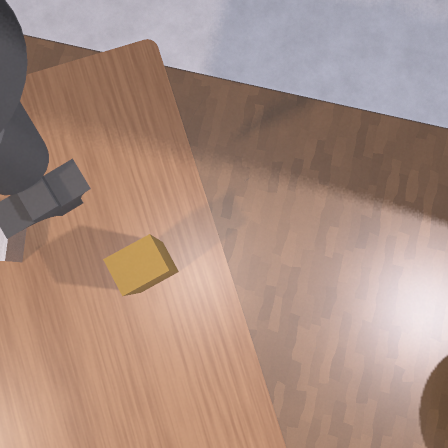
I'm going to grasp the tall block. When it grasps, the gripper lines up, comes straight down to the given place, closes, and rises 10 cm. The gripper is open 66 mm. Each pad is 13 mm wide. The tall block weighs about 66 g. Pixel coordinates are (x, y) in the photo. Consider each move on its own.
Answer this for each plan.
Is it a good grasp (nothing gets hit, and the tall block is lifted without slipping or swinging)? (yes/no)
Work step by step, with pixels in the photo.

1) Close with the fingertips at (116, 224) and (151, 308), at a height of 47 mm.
Way in: clear.
The fingers overlap it by 27 mm from their tips.
Width at the pads: 28 mm
Once gripped, the pads press on it head-on.
Weight: about 66 g
Center of mass: (144, 266), 6 mm horizontally from the middle of where it's gripped
The pads can hold that.
Answer: yes

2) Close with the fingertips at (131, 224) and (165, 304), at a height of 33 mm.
Way in: clear.
The fingers overlap it by 42 mm from their tips.
Width at the pads: 28 mm
Once gripped, the pads press on it head-on.
Weight: about 66 g
Center of mass: (144, 266), 2 mm horizontally from the middle of where it's gripped
The pads can hold that.
Answer: yes

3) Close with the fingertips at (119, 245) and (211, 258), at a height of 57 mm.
Way in: a finger hits the tall block at (111, 254).
Answer: no

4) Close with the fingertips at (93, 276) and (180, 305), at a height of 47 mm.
Way in: clear.
The fingers overlap it by 27 mm from their tips.
They meet a corner or a slope.
That's too steep for friction to hold.
Answer: no

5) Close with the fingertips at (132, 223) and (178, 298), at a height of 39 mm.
Way in: clear.
The fingers overlap it by 35 mm from their tips.
Width at the pads: 28 mm
Once gripped, the pads press on it head-on.
Weight: about 66 g
Center of mass: (144, 266), 8 mm horizontally from the middle of where it's gripped
The pads can hold that.
Answer: yes

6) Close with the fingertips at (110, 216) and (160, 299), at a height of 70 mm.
Way in: clear.
The fingers overlap it by 4 mm from their tips.
Width at the pads: 28 mm
Once gripped, the pads press on it head-on.
Weight: about 66 g
Center of mass: (144, 266), 2 mm horizontally from the middle of where it's gripped
The pads can hold that.
Answer: yes

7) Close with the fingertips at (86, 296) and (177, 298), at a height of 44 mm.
Way in: clear.
The fingers overlap it by 30 mm from their tips.
They meet a corner or a slope.
That's too steep for friction to hold.
Answer: no

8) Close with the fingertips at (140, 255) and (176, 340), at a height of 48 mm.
Way in: a finger hits the tall block at (124, 251).
Answer: no
